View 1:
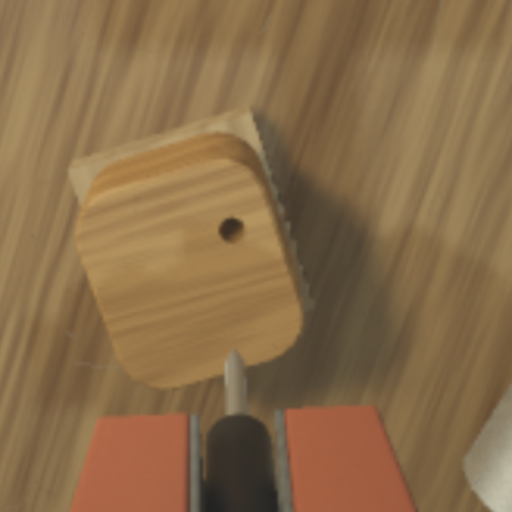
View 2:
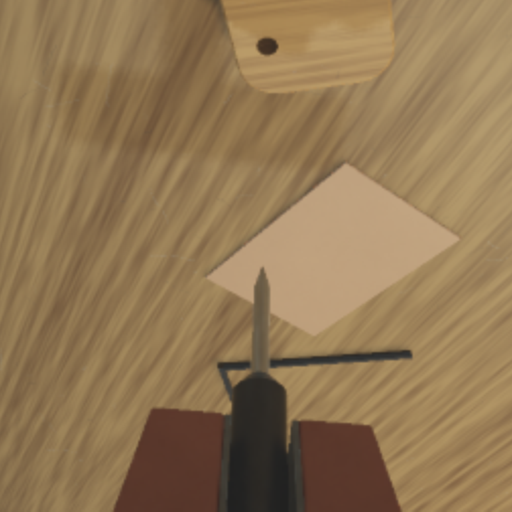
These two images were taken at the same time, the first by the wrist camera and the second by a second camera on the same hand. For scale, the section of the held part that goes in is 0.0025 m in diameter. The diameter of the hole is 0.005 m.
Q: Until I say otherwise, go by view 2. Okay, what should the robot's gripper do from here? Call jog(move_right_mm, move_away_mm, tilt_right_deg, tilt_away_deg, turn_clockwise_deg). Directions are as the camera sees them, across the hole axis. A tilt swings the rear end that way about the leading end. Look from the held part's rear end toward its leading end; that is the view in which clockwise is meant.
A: jog(-0.1, -7.0, 0, 0, 0)
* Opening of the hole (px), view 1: (232, 230)
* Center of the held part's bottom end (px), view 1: (234, 349)
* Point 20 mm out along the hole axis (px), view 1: (234, 278)
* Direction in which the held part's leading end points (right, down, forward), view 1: [-0.01, -0.18, 0.98]
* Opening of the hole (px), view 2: (267, 46)
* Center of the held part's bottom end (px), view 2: (262, 267)
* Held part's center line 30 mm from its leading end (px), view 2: (257, 485)
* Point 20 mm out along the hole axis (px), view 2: (265, 99)
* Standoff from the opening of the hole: 54.3 mm
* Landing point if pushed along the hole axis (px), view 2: (267, 71)
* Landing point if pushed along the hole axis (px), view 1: (227, 194)

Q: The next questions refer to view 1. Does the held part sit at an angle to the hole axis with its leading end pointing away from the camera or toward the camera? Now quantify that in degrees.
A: 0°

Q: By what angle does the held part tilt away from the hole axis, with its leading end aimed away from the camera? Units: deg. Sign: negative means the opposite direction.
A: 0
